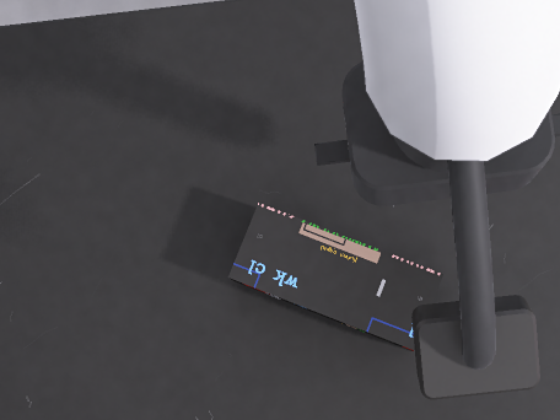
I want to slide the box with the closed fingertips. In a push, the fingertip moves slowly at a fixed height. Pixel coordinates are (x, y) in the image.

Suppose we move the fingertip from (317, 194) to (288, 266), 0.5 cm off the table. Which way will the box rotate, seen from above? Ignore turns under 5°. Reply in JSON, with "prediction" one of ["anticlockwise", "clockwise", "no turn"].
{"prediction": "anticlockwise"}
